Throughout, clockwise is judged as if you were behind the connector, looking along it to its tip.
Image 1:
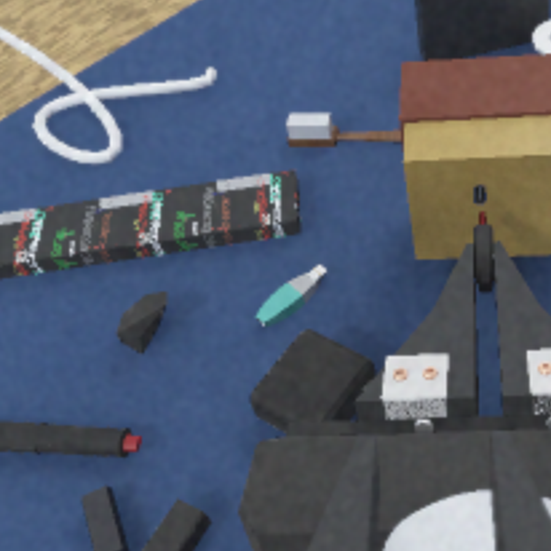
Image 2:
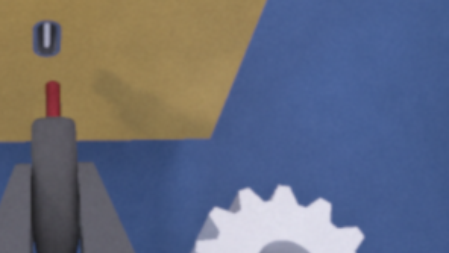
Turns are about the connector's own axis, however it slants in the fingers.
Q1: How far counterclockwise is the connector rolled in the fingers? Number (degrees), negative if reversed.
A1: 0
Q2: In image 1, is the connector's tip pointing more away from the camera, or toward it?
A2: Away
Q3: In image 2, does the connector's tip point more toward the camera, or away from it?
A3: Away
